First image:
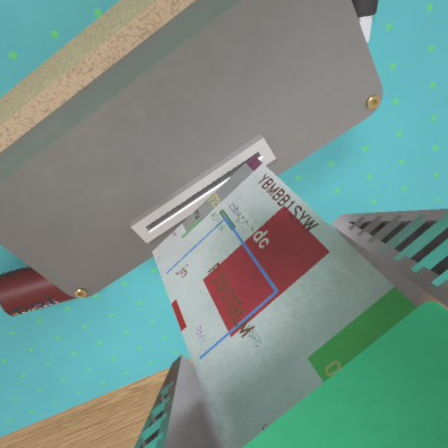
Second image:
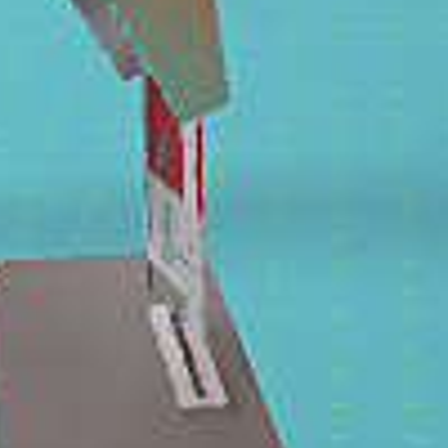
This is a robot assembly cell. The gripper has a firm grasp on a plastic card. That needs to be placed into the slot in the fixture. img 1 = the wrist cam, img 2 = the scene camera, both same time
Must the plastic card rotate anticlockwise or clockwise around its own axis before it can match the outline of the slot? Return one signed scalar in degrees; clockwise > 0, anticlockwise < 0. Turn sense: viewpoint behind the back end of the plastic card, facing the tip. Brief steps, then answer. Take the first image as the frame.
Across its tip, its midline runs from [155, 249] to [251, 157]
Matched to the slot, that would run from [149, 245] to [256, 163]
So it's rolled about 7° anticlockwise
Final answer: 7
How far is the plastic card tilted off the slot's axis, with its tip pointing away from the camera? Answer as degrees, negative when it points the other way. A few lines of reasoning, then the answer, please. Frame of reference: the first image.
Tip at [202, 205]
50 mm back along its center line: [254, 286]
If it were straight, that would be at [236, 298]
The difference has a component of 4.2 px nearer to the camera
At about 2.37 px/mm, that's 4.2 / 2.37 = 1.8 mm
Its back end leans asin(1.8 / 50) = 2° that way, so its tip points further from the camera
Final answer: 2
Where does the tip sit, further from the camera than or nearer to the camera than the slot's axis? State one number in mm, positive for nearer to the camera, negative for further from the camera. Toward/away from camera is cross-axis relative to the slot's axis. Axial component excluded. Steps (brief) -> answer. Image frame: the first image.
The first image: tip at [202, 205], slot at [202, 193]
The second image: tip at [176, 315], slot at [187, 353]
Let g be the gap along the axis, d the offset away from the first image's camera, and s the offset to the right in the first image
s ≈ -1.6 mm
In the first image it looks 4.1 mm out along the axis: 0.55 g + 0.83 d + 0.01 s = 4.1
In the second image it looks 9.6 mm out along the axis: 0.91 g - 0.05 d + 0.4 s = 9.6
Solving: g = 11.1 mm, d = -2.4 mm
Final answer: 2.4
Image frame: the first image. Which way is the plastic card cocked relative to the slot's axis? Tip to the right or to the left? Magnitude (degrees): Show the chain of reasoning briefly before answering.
Tip at [202, 205]
50 mm back along its center line: [254, 286]
If it were straight, that would be at [236, 298]
The difference has a component of 20.9 px to the right
At about 3.47 px/mm, that's 20.9 / 3.47 = 6.0 mm
Its back end leans asin(6.0 / 50) = 7° that way, so its tip points to the left
Final answer: Left, 7°
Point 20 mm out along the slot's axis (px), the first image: [212, 221]
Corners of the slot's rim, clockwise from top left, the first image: [145, 227], [258, 152], [261, 156], [149, 231]
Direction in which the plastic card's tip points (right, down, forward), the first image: [-0.28, -0.50, 0.82]
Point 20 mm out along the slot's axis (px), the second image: [186, 281]
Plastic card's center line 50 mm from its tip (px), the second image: [170, 122]
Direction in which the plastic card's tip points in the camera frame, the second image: [0.05, 0.95, 0.32]
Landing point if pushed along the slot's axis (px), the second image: [177, 355]
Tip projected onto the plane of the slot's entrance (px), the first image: [196, 190]
